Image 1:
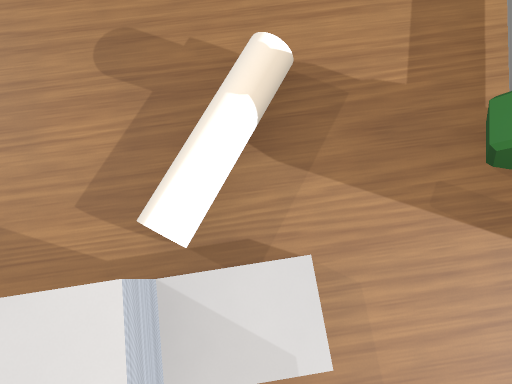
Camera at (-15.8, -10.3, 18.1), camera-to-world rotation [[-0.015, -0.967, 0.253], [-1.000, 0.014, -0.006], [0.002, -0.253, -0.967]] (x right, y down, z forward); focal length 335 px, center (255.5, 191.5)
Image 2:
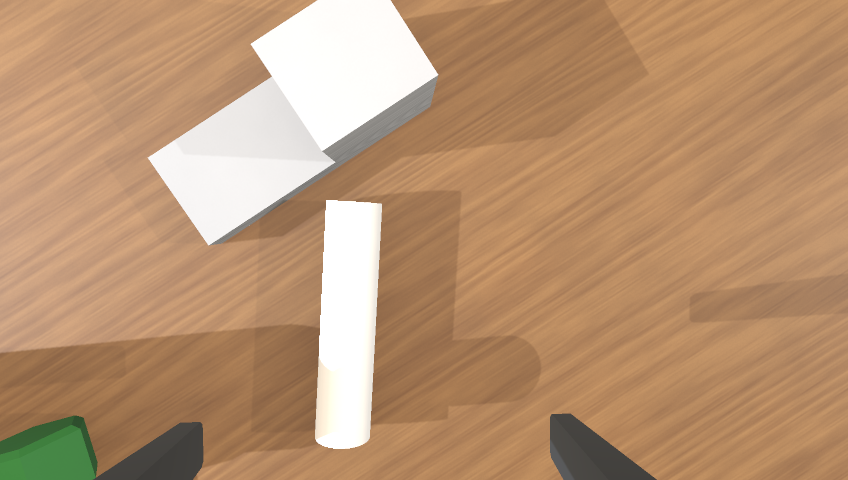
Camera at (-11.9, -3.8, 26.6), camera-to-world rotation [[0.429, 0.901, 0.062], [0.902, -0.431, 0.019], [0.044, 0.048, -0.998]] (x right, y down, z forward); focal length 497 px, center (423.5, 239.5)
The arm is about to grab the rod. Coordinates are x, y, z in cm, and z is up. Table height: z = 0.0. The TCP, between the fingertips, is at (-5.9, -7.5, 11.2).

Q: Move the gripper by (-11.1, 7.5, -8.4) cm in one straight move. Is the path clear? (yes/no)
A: no

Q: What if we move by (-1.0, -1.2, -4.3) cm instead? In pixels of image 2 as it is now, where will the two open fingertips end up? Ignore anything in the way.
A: (205, 384) and (480, 378)

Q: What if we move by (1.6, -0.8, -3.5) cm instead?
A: (241, 447) and (523, 440)
